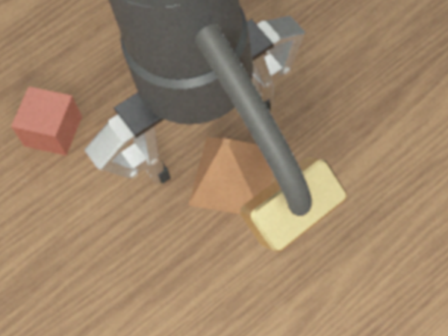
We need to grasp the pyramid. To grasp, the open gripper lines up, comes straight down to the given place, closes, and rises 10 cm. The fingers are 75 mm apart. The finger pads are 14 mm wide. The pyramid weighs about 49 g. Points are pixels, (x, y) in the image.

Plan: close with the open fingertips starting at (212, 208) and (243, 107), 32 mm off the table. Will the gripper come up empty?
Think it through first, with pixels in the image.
Way in: clear.
The fingers overlap it by 24 mm from their tips.
Width at the pads: 24 mm
Once gripped, the pads press on it about 25° from head-on.
Weight: about 49 g
Center of mass: (232, 167), 1 mm horizontally from the middle of where it's gripped
The pads can hold that.
Answer: No
